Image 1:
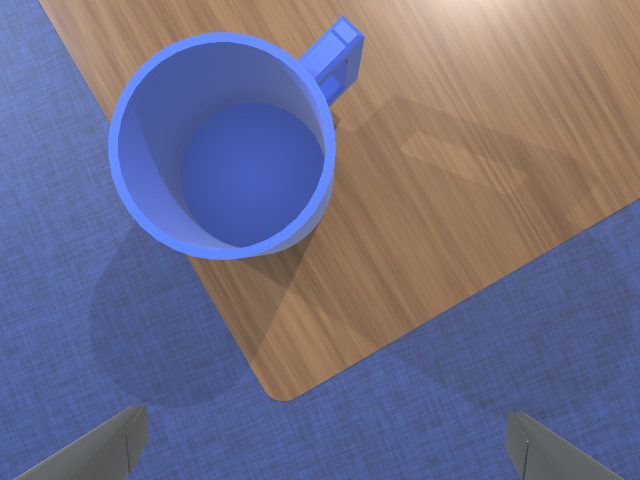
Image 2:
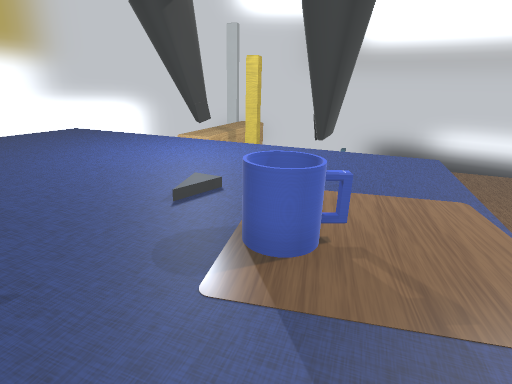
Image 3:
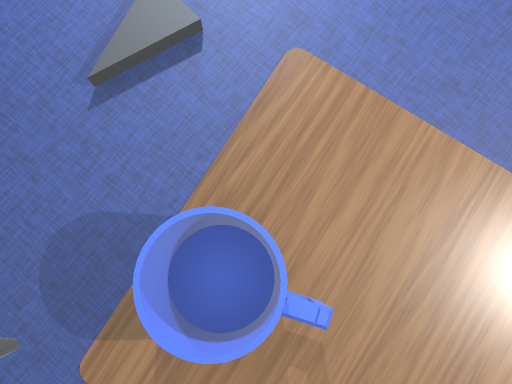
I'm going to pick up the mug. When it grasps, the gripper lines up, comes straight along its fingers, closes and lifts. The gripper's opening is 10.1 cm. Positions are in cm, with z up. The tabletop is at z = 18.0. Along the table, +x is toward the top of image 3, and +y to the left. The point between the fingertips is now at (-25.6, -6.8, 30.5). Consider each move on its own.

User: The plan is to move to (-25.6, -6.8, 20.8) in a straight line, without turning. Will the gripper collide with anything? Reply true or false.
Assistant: false

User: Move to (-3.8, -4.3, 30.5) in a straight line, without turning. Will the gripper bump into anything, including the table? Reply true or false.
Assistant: false

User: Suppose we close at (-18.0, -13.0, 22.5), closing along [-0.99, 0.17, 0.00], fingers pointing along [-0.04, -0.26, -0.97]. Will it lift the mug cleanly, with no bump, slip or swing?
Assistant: Yes.

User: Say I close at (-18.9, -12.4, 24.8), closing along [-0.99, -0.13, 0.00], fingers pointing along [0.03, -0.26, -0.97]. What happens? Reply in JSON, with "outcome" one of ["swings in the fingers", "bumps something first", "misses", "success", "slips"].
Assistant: {"outcome": "success"}

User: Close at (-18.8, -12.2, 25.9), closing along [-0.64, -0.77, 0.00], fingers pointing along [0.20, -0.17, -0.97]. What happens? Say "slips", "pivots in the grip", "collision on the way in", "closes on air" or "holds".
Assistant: holds

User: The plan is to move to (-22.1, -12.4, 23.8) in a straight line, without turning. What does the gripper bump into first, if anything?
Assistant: The mug

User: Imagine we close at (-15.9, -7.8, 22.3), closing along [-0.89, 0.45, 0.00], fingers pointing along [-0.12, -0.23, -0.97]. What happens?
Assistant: The fingers miss it, and close on air.

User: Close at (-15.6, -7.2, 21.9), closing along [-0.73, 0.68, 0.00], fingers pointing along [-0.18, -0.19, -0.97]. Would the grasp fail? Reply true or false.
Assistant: true

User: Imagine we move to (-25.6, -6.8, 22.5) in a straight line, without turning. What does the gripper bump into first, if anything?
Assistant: Nothing

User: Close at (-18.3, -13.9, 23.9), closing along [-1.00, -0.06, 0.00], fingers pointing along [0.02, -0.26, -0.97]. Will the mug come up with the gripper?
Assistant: Yes.

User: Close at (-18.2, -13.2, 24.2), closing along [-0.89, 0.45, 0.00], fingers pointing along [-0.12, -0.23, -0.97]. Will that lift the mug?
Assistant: Yes

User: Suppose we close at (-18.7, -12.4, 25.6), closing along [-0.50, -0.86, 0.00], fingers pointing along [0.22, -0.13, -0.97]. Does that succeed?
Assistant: Yes
